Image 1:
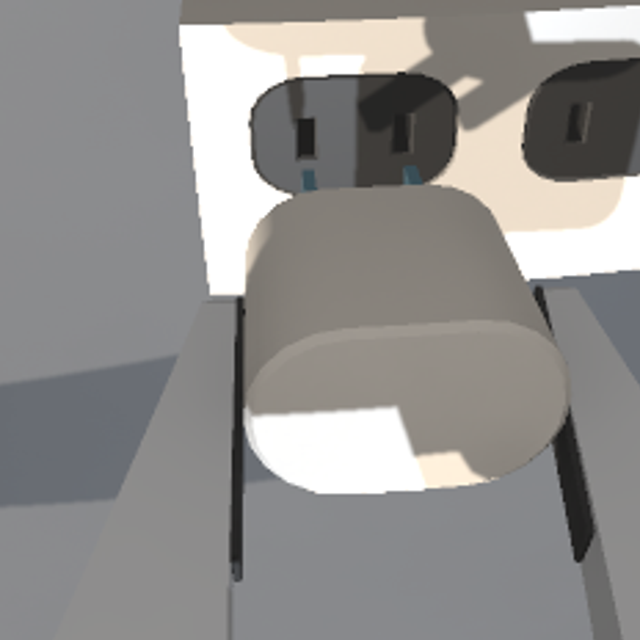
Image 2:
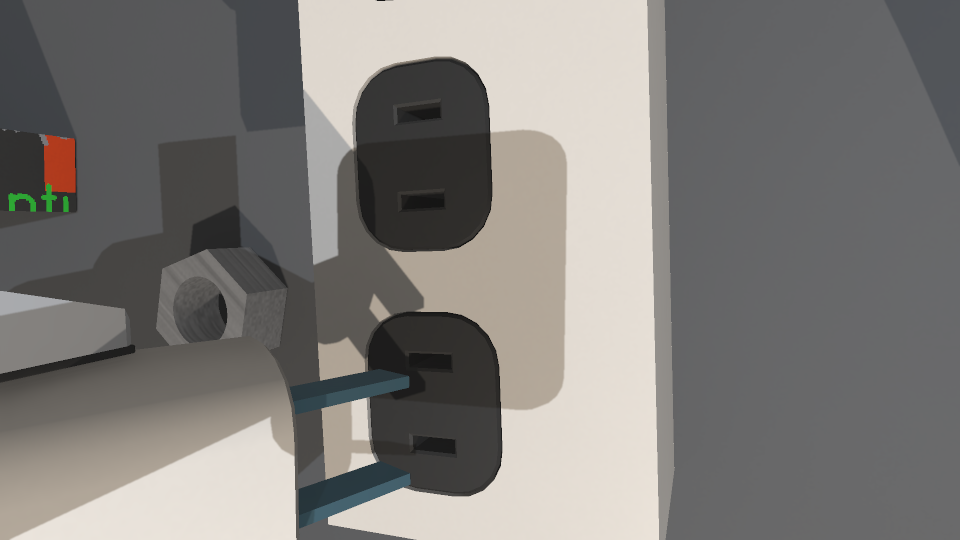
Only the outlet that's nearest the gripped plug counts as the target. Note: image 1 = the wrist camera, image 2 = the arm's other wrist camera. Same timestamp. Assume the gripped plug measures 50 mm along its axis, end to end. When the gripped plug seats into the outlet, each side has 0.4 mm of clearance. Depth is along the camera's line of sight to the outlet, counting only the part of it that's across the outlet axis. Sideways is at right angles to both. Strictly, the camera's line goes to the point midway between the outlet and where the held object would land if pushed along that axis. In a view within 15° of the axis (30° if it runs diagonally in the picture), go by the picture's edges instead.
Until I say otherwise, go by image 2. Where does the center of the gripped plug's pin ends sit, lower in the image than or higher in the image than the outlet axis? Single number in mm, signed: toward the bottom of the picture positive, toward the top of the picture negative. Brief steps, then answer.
Tip at (396, 424), outlet at (430, 403)
Gap along the axis ≈ 9.9 mm
Pushed straight in, it lands at (429, 403)
Its miss has a component of 0.7 px toward the top of the picture
Scale that way ≈ 6.79 px/mm
Offset = 0.7 / 6.79 = 0.1 mm
Final answer: -0.1
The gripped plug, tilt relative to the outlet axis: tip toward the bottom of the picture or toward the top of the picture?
down
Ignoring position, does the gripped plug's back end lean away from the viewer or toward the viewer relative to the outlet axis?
away
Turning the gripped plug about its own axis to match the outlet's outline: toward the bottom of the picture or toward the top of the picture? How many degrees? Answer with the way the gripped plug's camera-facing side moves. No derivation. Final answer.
up, 1°
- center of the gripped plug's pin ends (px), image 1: (358, 189)
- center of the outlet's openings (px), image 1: (354, 137)
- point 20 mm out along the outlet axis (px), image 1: (363, 250)
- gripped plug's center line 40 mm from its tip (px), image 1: (398, 357)
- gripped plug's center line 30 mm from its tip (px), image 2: (148, 497)
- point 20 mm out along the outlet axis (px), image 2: (355, 452)
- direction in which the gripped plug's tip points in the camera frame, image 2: [0.69, -0.04, 0.73]
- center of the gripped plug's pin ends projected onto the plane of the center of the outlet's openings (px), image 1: (354, 136)
